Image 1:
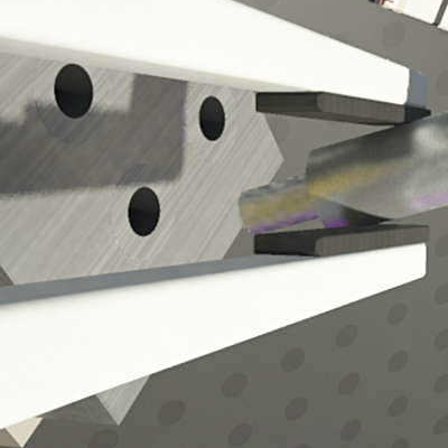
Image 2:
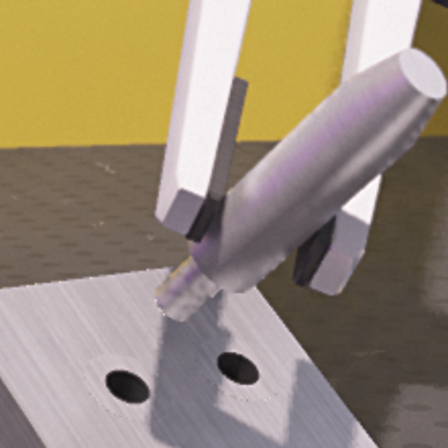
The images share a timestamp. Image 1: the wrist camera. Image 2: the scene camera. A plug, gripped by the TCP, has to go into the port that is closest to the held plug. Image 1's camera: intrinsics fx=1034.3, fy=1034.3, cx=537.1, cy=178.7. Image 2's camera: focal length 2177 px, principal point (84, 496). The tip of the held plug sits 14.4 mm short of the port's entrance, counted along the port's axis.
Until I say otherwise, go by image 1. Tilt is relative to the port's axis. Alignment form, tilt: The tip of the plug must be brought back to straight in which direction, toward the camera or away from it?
The tip must be brought back 4° away from the camera.
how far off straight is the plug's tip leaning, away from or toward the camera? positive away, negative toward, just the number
-4°
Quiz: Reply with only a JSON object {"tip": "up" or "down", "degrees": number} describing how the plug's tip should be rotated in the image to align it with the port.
{"tip": "up", "degrees": 16}
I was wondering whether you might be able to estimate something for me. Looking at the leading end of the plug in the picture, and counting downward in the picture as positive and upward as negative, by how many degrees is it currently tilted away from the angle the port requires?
+16°
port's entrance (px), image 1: (144, 211)
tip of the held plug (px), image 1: (244, 214)
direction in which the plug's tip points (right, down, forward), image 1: [-0.95, 0.25, 0.20]
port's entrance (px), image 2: (127, 387)
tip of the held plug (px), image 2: (168, 306)
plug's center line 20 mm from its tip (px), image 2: (268, 214)
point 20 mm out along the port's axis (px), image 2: (185, 274)
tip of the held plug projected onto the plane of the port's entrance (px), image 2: (127, 386)
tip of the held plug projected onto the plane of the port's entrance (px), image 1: (143, 211)
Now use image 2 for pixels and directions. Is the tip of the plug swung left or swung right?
It's swung left.
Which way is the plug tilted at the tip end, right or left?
Left
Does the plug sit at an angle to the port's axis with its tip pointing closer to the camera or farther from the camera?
farther
